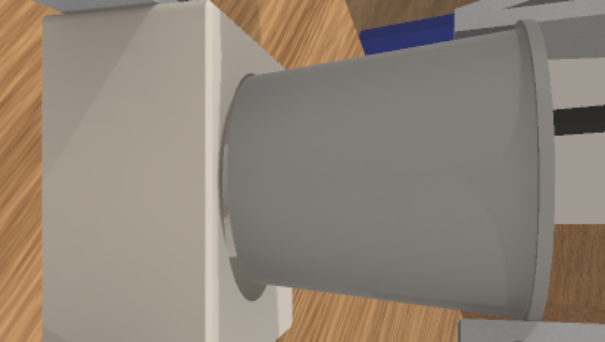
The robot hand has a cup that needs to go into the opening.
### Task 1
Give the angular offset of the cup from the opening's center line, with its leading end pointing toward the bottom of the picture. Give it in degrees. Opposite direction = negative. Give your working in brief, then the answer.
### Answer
Leading end at [257, 179]
50 mm back along its center line: [524, 174]
If it were straight, that would be at [524, 177]
The difference has a component of 2.5 px toward the top of the picture
At about 5.52 px/mm, that's 2.5 / 5.52 = 0.5 mm
Its rear end leans asin(0.5 / 50) = 1° that way, so its leading end points toward the bottom of the picture
Answer: +1
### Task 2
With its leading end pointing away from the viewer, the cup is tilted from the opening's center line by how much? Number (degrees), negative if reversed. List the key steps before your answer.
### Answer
Leading end at [257, 179]
50 mm back along its center line: [524, 174]
If it were straight, that would be at [524, 177]
The difference has a component of 0.2 px toward the viewer
At about 0.76 px/mm, that's 0.2 / 0.76 = 0.3 mm
Its rear end leans asin(0.3 / 50) = 0° that way
Answer: 0
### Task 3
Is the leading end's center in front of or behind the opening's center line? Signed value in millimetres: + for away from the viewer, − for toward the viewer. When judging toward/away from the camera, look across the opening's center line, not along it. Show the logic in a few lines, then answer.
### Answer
Leading end at [257, 179], opening at [256, 187]
Gap along the axis ≈ 1.9 mm
Pushed straight in, it lands at [248, 179]
Its miss has a component of 7.6 px toward the viewer
Scale that way ≈ 1.22 px/mm
Offset = 7.6 / 1.22 = 6.2 mm
Answer: -6.2
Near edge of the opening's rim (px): [222, 188]
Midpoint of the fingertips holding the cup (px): [456, 178]
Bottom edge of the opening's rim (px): [256, 299]
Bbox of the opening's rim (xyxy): [222, 73, 280, 301]
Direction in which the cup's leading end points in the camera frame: [-0.95, 0.01, 0.31]
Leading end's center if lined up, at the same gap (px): [264, 187]
